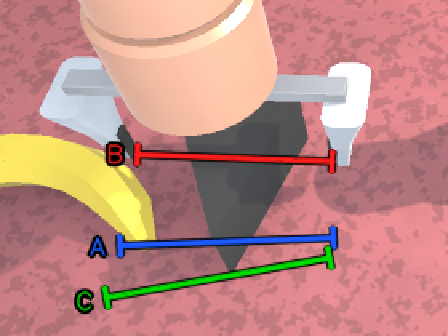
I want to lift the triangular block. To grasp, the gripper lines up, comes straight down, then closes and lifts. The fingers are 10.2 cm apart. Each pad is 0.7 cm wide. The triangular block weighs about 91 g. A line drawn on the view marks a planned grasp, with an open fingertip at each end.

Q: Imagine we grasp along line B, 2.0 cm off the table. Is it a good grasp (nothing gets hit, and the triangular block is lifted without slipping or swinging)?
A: Yes
